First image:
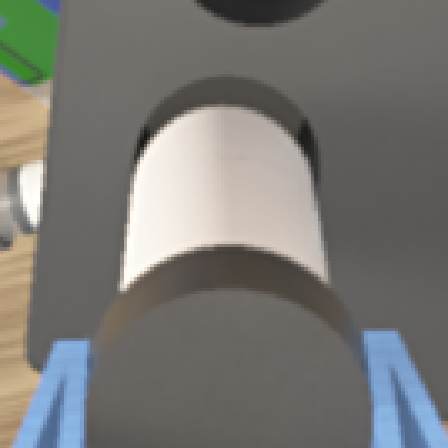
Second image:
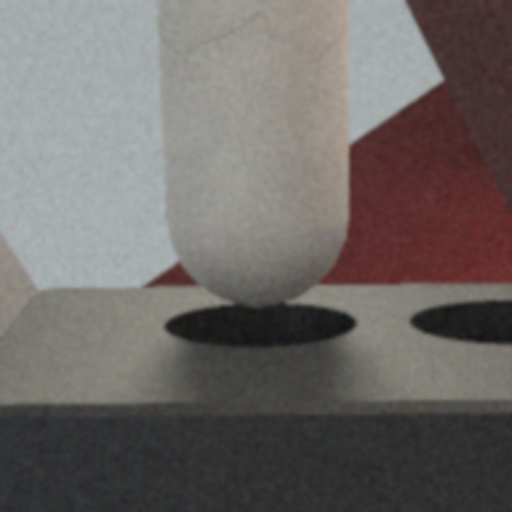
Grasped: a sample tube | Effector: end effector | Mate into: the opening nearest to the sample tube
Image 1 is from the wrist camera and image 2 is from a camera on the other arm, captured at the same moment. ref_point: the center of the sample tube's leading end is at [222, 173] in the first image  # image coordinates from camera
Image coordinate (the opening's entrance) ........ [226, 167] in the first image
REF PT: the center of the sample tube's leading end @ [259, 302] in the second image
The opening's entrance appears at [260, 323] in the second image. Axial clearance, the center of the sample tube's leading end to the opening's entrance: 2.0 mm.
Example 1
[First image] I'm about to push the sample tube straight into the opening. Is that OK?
Yes. It's lined up and straight, so push it straight in.

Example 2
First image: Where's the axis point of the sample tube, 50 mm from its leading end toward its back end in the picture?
[226, 334]

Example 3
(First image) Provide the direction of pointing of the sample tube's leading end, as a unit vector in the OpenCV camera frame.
[0.00, -0.39, 0.92]

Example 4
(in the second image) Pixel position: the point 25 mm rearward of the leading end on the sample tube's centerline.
[253, 40]

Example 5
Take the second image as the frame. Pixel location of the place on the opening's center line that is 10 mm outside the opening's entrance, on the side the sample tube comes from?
[258, 223]

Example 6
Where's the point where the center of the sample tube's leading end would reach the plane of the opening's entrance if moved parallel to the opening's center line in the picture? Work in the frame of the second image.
[260, 322]

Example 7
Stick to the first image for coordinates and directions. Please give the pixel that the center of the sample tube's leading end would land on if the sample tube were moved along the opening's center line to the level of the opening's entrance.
[222, 168]
